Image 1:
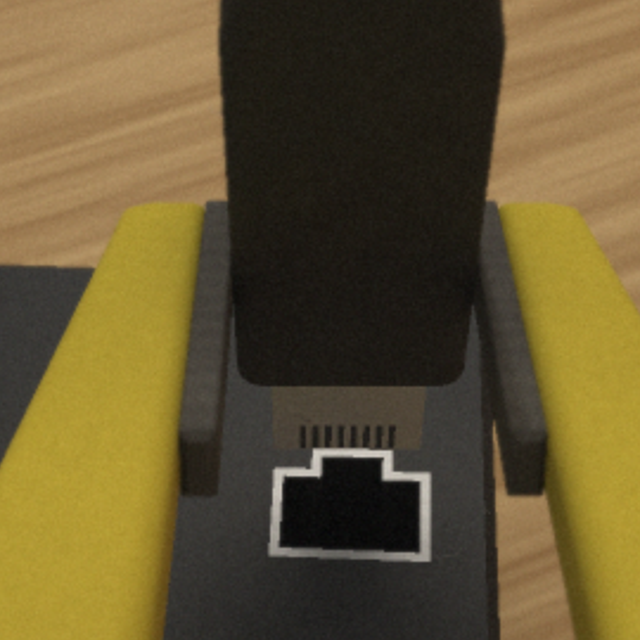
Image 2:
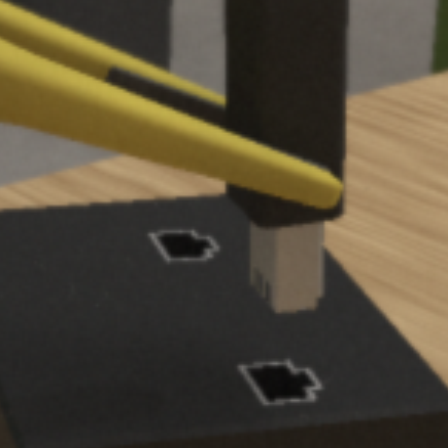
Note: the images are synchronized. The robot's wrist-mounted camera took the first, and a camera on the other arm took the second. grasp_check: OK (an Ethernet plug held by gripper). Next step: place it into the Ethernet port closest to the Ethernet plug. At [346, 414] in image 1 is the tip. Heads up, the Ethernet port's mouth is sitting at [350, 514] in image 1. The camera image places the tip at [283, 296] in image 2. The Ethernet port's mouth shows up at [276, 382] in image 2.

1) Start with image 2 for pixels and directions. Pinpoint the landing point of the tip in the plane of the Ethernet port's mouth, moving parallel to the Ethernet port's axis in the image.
[278, 380]
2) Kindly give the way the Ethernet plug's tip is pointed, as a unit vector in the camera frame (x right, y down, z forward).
[0.02, 0.90, 0.43]
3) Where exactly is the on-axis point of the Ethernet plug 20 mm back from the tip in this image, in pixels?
[284, 175]
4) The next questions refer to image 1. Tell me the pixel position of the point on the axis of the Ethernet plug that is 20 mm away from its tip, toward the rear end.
[350, 269]
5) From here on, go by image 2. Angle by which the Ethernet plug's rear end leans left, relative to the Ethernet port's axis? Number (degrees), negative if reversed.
+3
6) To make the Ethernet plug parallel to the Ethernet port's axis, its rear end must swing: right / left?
right
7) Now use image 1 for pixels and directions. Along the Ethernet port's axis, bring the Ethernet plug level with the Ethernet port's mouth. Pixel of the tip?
[343, 509]
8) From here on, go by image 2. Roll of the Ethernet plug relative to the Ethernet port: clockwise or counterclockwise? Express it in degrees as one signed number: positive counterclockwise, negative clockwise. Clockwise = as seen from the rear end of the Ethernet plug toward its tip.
+2
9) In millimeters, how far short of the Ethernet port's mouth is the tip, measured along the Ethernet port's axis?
14.7 mm
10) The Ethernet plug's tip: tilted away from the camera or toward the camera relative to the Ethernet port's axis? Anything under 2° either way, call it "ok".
ok
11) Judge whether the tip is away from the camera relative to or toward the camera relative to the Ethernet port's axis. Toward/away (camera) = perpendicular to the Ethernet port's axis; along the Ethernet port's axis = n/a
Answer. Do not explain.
away
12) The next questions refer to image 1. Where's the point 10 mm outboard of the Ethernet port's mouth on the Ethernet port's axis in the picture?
[353, 451]
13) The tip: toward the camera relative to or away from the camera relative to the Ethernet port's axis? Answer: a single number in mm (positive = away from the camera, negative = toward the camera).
+0.4
